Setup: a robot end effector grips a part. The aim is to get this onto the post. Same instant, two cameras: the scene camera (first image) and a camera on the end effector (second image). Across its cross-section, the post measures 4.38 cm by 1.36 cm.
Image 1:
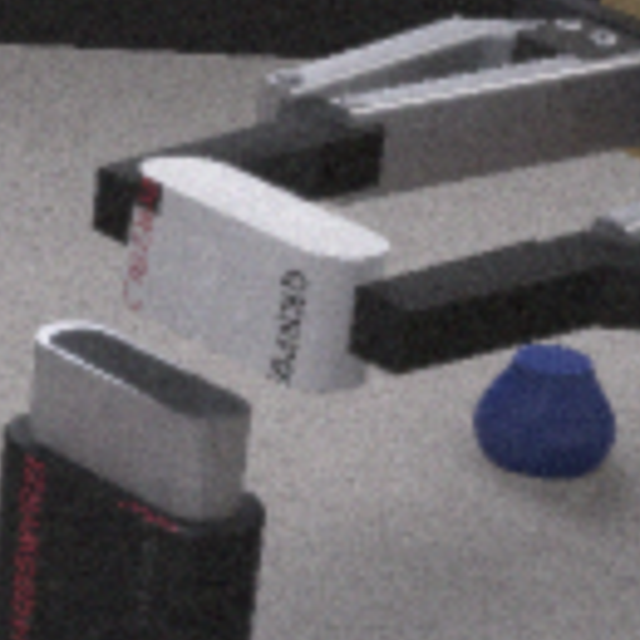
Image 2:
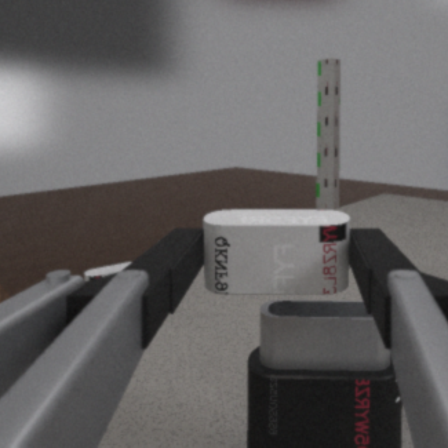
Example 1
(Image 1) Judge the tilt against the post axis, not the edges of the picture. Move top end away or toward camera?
toward
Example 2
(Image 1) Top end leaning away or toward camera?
away
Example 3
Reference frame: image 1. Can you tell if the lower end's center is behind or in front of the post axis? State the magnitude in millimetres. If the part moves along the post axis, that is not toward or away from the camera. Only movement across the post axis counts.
In front, 8.1 mm
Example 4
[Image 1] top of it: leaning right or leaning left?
right
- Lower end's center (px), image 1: [240, 338]
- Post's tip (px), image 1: [142, 370]
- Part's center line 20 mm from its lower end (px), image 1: [260, 217]
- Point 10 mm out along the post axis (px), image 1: [148, 312]
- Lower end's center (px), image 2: [277, 282]
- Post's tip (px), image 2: [325, 308]
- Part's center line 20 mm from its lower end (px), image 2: [276, 222]
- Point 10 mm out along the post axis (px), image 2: [325, 279]
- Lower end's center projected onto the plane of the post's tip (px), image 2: [276, 314]
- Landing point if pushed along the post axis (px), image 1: [233, 400]
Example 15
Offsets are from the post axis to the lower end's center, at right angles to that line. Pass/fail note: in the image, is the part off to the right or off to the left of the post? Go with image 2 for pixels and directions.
Off to the left
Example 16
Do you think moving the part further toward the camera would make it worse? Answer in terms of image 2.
Yes
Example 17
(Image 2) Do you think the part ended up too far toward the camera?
Yes
